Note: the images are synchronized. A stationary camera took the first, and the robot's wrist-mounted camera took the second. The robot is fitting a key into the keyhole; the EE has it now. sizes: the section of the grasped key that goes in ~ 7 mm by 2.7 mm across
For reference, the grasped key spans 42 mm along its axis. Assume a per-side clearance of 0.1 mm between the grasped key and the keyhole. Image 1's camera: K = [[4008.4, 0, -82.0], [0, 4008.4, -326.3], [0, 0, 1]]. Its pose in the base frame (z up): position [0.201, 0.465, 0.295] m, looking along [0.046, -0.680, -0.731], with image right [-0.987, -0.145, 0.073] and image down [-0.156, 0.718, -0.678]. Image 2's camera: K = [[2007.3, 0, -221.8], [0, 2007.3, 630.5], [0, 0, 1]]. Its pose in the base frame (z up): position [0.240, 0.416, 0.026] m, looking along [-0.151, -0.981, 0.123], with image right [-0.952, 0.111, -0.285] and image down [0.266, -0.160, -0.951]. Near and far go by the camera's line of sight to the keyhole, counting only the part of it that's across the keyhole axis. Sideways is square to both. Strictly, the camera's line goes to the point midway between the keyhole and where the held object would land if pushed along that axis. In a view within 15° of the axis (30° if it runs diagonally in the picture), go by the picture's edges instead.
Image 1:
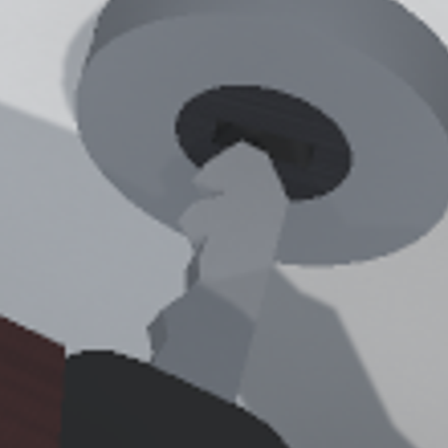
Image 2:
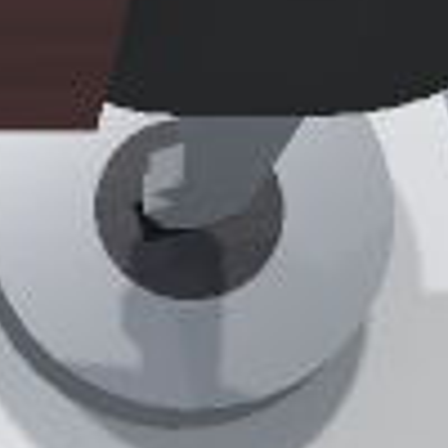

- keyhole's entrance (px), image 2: (189,208)
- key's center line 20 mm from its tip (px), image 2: (245,93)
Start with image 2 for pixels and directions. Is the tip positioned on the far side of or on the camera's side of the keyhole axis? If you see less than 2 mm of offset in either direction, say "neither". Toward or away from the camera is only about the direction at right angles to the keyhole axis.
neither
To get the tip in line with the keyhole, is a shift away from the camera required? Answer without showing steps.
yes
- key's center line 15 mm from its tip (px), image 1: (200,323)
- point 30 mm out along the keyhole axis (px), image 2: (297,22)
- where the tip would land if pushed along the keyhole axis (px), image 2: (176,215)
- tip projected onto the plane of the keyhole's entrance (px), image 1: (250,141)
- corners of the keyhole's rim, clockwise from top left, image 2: (132,203), (232,174), (246,213), (145,243)
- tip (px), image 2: (180,208)
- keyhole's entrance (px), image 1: (263,143)
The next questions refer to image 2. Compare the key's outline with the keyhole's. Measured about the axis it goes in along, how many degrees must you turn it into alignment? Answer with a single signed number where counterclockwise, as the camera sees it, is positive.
+17 degrees
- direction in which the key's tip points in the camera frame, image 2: [0.01, 0.13, 0.99]
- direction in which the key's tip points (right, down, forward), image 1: [0.27, -0.69, 0.67]
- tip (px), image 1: (246,156)
